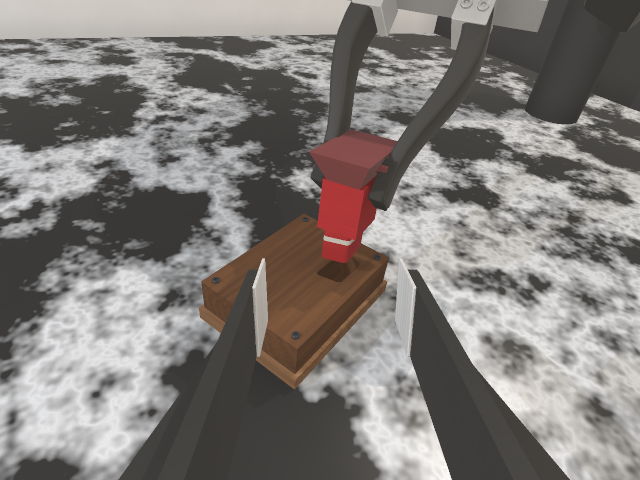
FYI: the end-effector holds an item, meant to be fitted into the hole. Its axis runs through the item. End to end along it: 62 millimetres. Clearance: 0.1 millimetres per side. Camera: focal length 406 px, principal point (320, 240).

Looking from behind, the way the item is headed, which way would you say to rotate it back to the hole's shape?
Clockwise.
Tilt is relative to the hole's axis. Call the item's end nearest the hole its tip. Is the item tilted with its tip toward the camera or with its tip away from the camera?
It's tilted 7° with its tip toward the camera.
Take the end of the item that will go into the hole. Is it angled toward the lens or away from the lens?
Toward the lens
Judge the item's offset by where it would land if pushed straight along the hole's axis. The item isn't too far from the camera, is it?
Yes, it is.
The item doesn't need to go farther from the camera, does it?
No, it doesn't.
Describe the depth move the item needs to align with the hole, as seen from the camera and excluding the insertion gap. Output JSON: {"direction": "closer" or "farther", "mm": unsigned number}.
{"direction": "closer", "mm": 1.9}
